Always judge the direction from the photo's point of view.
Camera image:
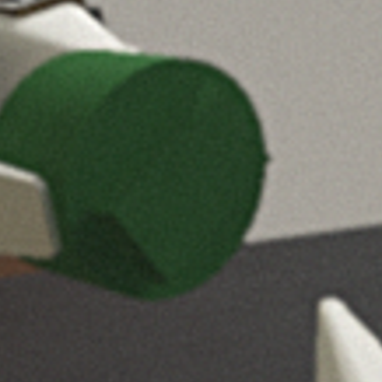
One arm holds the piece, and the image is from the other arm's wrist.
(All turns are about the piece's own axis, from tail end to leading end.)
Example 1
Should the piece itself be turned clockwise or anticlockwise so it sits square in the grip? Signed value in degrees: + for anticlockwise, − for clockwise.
-26
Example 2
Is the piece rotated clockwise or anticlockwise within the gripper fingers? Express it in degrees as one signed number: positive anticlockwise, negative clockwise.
+26
